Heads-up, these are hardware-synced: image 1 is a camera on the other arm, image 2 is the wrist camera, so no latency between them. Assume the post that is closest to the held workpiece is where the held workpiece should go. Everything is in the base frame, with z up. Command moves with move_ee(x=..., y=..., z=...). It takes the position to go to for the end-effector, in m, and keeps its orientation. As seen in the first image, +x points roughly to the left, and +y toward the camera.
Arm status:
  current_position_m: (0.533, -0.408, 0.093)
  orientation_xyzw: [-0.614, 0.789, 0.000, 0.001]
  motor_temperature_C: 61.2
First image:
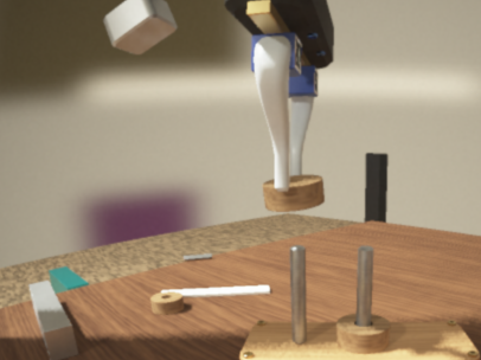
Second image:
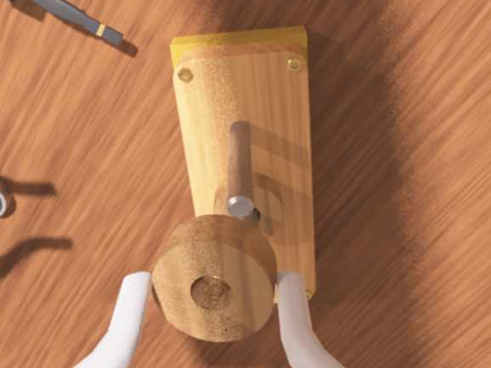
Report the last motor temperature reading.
61.2 C
